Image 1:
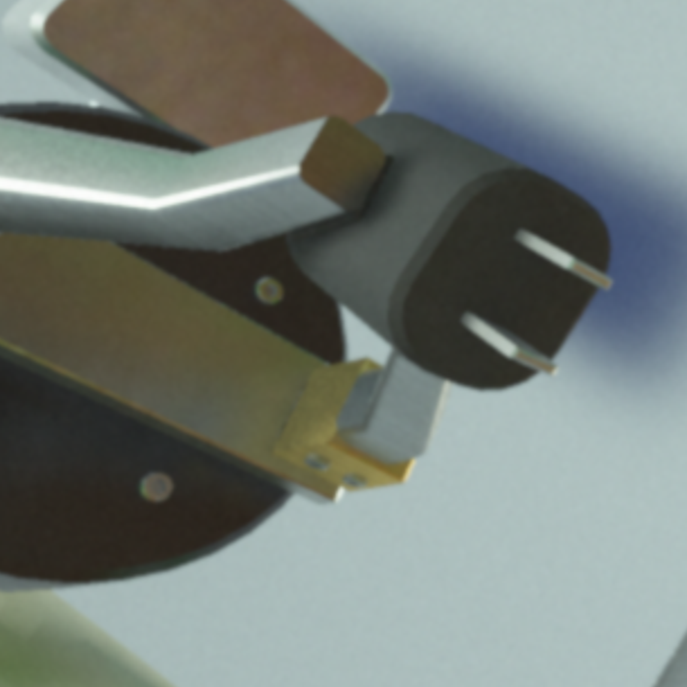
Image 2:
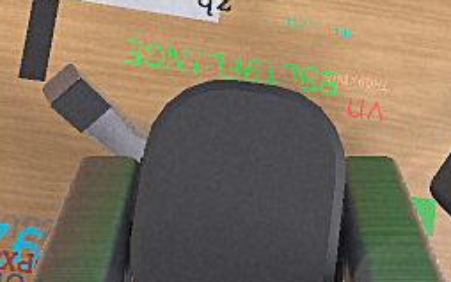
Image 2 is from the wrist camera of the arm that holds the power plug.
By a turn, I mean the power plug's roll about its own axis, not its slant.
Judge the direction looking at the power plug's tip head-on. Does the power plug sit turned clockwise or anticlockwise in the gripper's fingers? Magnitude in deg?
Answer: 8 degrees anticlockwise
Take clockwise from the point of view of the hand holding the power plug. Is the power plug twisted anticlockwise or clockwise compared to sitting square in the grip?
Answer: clockwise
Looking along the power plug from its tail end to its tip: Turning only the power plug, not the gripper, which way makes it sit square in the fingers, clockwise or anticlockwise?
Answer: anticlockwise
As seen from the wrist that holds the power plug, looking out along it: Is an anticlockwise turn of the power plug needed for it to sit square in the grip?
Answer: yes
